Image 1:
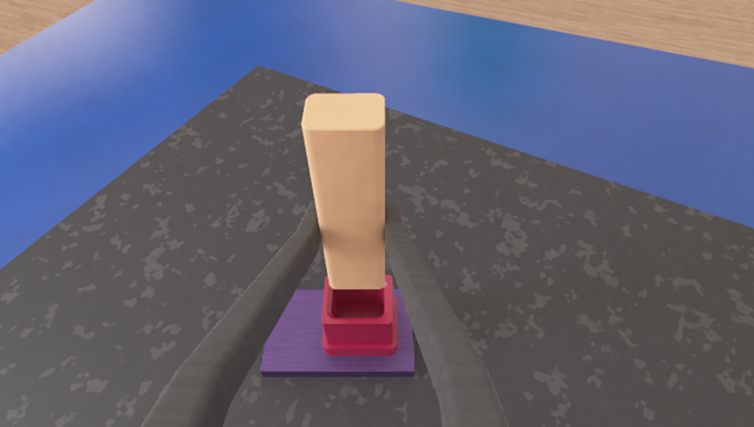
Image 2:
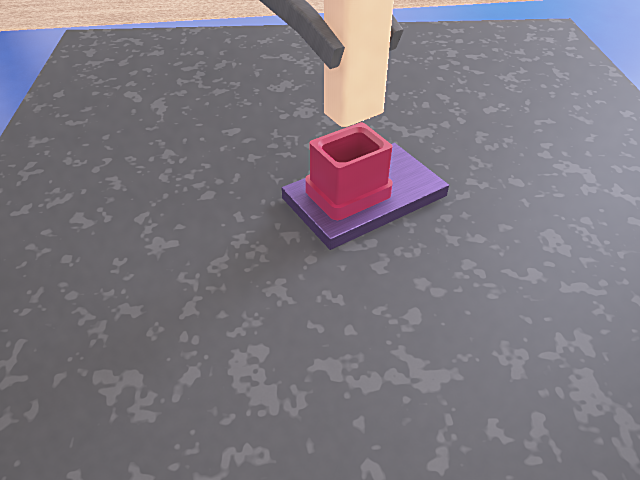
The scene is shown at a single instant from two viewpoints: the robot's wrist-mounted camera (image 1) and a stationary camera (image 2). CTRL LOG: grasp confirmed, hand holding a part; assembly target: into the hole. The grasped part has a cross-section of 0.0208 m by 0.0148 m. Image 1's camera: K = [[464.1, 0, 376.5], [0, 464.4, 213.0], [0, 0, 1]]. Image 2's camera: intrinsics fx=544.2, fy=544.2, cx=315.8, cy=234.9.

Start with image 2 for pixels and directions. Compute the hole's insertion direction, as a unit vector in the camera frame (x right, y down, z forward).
[0.00, 0.72, 0.70]

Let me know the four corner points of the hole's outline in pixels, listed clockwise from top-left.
[319, 143], [360, 127], [383, 145], [340, 161]

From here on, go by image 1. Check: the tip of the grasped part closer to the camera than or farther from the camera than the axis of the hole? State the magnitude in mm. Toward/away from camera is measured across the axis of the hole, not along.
Farther, 1.6 mm

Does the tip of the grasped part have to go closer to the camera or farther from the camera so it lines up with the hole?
Closer

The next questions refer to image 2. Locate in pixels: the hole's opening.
[350, 144]

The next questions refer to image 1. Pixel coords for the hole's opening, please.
[357, 298]

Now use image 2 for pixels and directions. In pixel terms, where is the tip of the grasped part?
[353, 111]

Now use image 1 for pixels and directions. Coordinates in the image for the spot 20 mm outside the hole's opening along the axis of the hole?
[354, 271]

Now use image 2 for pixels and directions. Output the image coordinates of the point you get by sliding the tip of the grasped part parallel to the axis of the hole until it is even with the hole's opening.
[351, 146]

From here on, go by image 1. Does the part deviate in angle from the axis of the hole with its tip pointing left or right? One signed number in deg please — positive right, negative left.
-1

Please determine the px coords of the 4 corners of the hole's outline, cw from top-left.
[332, 282], [384, 281], [384, 315], [329, 316]

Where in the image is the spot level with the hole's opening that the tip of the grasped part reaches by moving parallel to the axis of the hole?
[360, 294]

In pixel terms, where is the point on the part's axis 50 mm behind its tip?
[350, 181]

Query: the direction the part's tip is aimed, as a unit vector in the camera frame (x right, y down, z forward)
[0.01, 0.64, 0.77]

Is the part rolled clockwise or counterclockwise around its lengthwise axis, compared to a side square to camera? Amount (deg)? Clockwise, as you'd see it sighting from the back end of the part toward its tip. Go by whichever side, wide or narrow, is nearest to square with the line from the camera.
Clockwise, 6°

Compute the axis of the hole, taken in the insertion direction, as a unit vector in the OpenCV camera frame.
[0.03, 0.64, 0.77]

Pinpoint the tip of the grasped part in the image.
[357, 272]

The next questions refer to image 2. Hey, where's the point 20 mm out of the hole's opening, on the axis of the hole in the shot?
[353, 101]

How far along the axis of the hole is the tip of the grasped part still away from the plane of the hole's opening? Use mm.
16.6 mm

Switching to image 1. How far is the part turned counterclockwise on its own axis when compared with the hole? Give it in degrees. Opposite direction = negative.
0

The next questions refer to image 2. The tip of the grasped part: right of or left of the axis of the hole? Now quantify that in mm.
Right, 0.3 mm

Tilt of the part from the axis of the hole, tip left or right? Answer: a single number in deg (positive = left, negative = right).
-1

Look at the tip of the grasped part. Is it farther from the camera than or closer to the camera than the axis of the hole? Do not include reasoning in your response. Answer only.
Closer

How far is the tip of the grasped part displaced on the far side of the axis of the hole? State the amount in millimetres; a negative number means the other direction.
-2.0
